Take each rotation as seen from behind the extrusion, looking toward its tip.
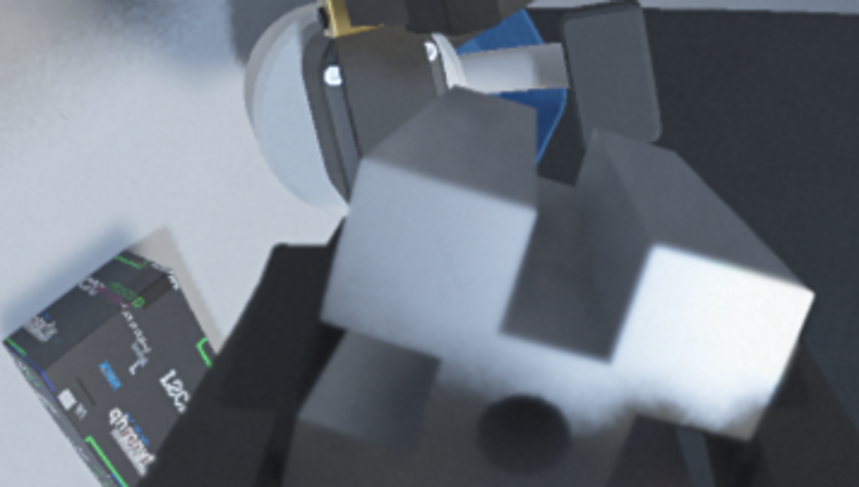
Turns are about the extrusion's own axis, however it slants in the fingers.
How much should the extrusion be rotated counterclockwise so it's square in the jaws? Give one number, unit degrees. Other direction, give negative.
17
